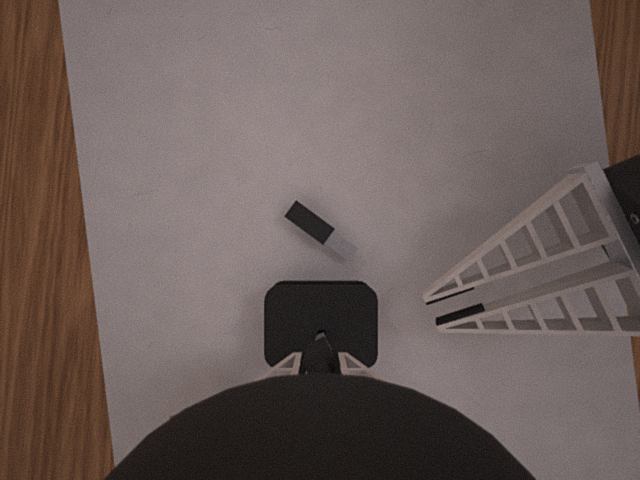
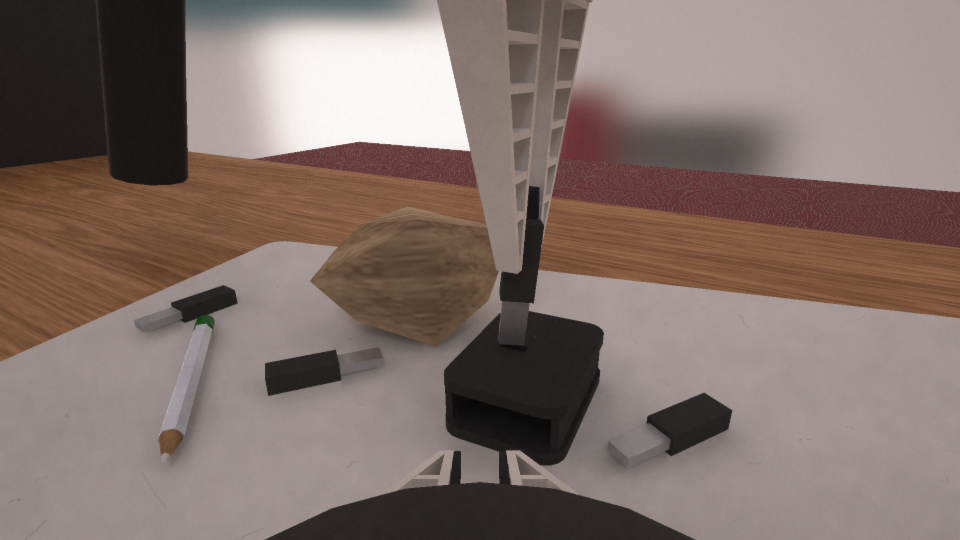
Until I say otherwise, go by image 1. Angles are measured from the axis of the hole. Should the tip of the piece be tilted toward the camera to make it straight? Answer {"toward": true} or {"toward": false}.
{"toward": true}
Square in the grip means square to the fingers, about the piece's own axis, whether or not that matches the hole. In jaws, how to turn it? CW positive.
+27°
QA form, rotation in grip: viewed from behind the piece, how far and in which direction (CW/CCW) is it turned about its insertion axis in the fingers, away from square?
27° CCW
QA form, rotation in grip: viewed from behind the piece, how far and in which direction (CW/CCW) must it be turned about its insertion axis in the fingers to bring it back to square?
27° CW
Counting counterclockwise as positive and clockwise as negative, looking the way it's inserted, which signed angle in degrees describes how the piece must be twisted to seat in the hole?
-27°
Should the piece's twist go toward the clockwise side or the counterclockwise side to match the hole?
clockwise
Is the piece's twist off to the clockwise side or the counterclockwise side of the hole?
counterclockwise
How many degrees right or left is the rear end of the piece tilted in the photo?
3° left.
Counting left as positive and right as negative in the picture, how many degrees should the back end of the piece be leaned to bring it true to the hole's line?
-3°
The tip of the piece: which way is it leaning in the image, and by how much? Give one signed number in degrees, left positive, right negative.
-3°
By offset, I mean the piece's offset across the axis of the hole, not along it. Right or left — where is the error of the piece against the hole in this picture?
Right
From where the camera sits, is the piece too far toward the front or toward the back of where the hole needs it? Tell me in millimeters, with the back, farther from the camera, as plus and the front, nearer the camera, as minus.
+0.8 mm
